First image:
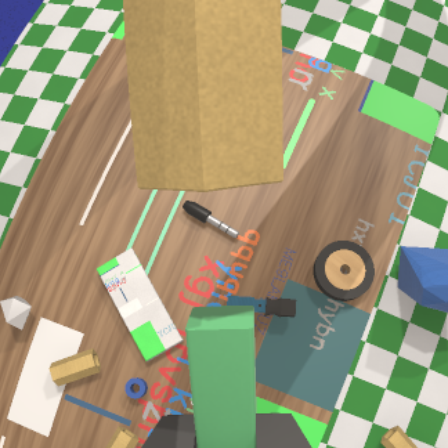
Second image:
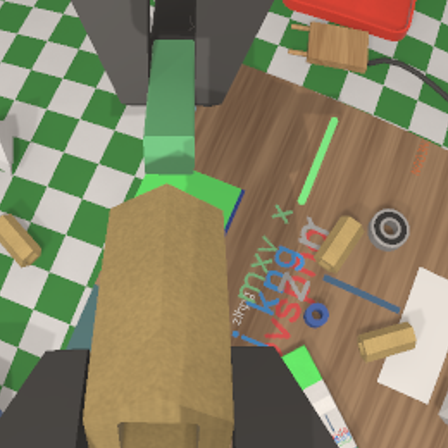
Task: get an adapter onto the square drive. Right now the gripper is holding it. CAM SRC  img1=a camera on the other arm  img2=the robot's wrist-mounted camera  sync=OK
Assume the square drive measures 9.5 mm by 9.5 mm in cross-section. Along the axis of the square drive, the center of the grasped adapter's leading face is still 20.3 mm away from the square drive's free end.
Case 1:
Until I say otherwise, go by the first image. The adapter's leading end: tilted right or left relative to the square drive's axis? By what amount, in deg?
1° right
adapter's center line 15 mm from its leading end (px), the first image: (208, 67)
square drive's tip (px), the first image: (221, 316)
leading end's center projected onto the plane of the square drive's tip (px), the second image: (169, 155)
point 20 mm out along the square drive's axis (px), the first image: (214, 179)
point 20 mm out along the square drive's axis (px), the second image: (165, 231)
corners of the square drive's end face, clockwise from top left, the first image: (192, 306), (254, 305), (253, 328), (184, 330)
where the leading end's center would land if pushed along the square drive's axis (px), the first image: (220, 316)
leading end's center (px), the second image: (166, 232)
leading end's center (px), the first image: (213, 177)
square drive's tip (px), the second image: (169, 155)
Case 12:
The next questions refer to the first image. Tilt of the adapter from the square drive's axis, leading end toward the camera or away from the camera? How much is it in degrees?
5° away
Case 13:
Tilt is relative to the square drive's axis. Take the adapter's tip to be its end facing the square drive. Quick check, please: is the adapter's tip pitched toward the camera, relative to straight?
No
